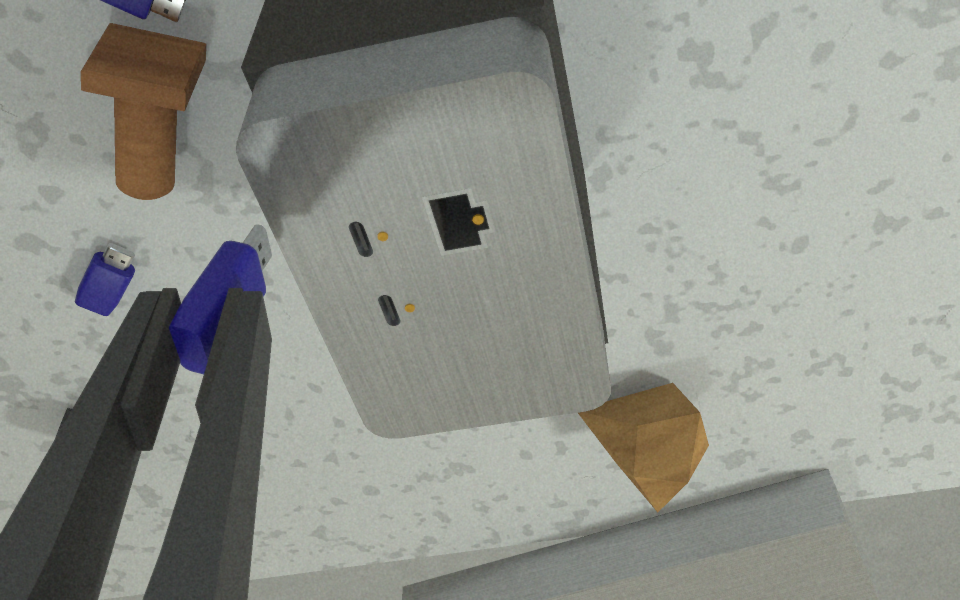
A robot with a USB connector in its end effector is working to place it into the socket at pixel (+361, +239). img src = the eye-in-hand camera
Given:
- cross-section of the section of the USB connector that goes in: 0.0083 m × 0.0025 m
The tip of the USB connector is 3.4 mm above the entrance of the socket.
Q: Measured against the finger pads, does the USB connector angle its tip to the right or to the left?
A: Right

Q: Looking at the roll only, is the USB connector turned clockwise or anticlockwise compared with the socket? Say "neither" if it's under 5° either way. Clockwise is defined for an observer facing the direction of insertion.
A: Clockwise

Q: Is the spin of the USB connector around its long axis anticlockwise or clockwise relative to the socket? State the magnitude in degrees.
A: 12.6° clockwise

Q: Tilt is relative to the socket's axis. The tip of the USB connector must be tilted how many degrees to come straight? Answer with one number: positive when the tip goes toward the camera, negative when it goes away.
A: -8.7°

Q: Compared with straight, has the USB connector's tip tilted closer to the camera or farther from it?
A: Closer to the camera.

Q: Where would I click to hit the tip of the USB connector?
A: [263, 240]

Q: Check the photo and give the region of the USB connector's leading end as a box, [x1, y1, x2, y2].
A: [254, 223, 272, 257]

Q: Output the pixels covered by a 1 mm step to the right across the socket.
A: 5.4

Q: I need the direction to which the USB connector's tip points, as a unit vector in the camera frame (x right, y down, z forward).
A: [0.29, -0.70, 0.65]

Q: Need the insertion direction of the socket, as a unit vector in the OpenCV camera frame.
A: [0.00, -0.68, 0.73]

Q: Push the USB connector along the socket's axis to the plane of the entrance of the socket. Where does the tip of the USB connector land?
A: [266, 228]

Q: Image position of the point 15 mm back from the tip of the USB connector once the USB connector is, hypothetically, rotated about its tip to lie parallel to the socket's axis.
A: [249, 296]
